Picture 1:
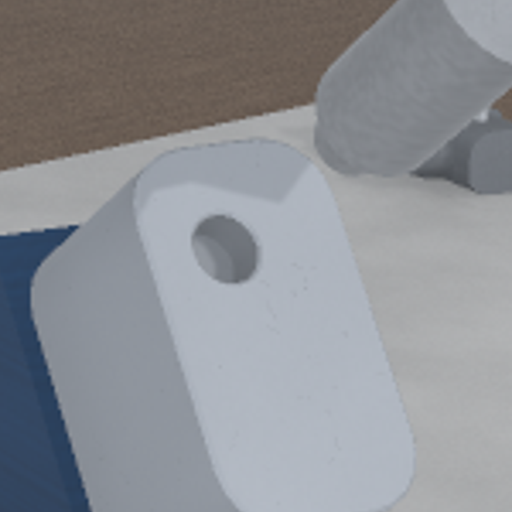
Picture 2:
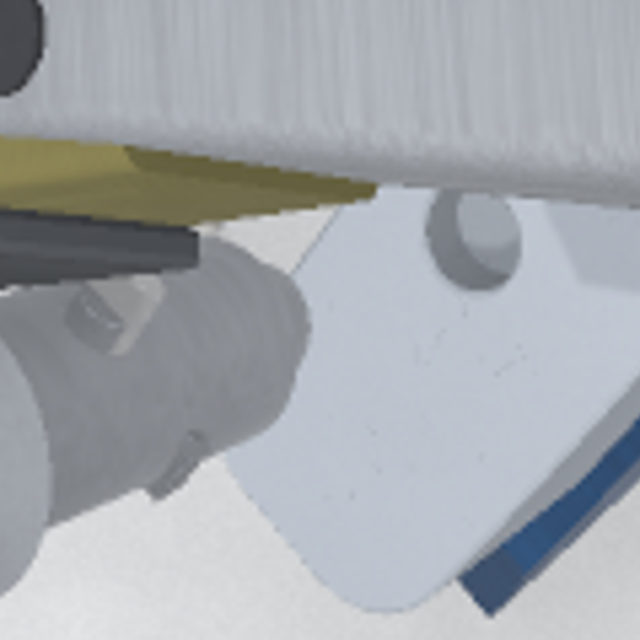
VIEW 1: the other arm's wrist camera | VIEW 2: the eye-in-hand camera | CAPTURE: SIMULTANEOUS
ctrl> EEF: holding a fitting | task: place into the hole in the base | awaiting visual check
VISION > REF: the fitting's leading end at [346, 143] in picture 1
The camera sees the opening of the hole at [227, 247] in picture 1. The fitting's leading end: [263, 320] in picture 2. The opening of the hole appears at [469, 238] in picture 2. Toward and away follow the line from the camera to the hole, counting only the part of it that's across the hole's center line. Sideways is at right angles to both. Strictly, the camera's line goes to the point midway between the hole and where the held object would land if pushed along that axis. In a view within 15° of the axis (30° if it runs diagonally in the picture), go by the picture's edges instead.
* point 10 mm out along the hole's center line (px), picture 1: [269, 213]
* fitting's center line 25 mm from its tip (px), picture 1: [471, 27]
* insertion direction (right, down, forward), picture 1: [-0.32, 0.27, 0.91]
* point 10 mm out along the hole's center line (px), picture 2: [411, 269]
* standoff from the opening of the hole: 29 mm
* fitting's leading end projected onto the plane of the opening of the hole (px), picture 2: [456, 224]
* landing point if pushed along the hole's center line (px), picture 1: [215, 249]

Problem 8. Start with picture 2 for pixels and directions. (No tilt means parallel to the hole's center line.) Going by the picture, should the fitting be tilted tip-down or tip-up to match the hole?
tip-up

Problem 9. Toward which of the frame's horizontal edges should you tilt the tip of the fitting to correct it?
Toward the top edge

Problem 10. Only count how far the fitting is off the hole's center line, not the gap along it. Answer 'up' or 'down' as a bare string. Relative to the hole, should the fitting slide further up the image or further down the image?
down

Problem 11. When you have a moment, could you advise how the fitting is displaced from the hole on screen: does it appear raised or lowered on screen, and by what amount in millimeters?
Raised, 2 mm

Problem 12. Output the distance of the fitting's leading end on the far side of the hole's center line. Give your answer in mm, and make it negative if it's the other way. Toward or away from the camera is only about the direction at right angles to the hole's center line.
+1
